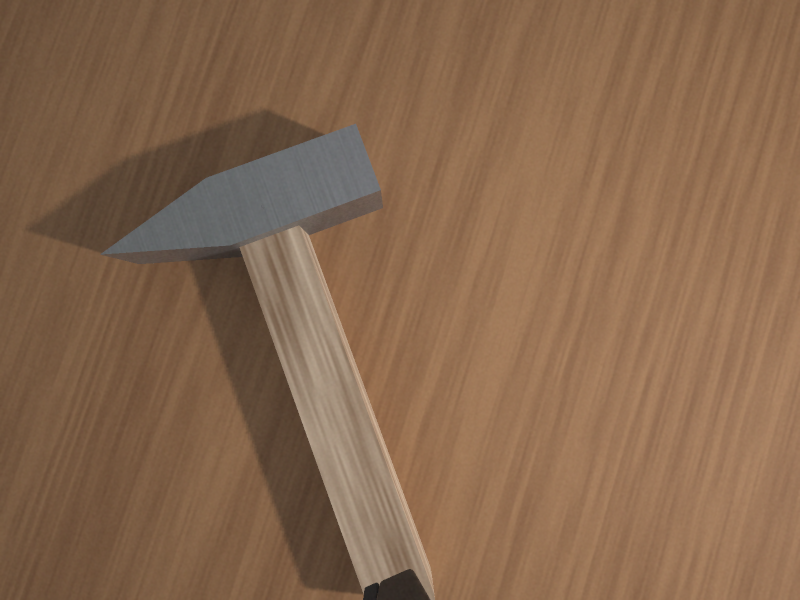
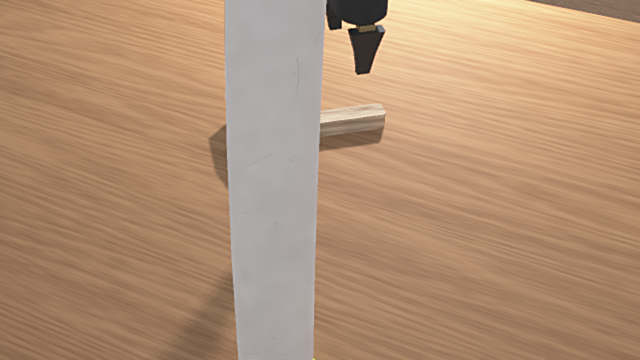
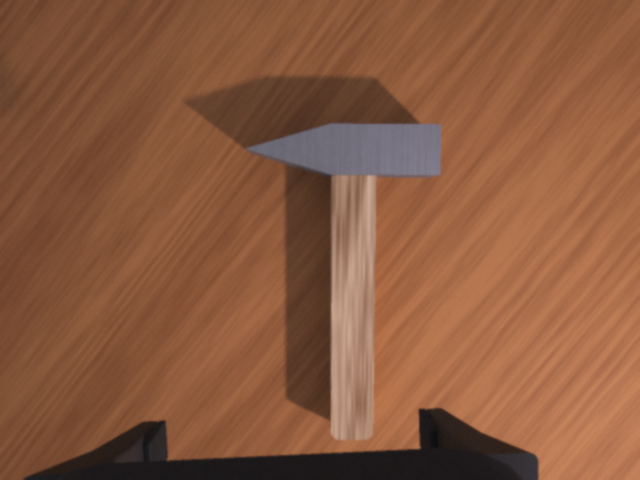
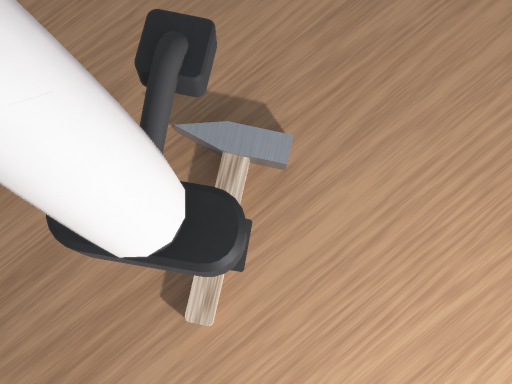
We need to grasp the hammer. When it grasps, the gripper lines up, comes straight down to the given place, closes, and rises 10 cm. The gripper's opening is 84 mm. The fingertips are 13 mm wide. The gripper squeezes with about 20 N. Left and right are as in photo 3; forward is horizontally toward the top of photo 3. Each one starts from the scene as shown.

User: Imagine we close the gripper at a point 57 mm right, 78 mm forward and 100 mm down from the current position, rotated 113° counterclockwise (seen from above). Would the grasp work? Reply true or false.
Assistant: false

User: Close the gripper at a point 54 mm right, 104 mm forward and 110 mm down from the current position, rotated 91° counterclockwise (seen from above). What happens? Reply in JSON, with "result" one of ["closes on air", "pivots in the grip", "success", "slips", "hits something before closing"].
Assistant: {"result": "success"}

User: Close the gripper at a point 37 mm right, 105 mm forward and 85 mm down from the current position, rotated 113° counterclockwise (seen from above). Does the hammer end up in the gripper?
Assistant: No.

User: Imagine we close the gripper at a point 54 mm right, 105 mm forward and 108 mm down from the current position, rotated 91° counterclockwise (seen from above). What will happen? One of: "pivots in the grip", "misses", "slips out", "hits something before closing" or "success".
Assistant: success

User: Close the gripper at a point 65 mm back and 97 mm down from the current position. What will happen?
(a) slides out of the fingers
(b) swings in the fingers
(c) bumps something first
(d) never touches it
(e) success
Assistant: d

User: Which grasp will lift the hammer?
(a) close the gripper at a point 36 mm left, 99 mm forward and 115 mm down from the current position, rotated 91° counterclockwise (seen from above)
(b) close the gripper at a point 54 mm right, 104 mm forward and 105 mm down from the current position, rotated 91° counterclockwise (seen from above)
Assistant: (b)
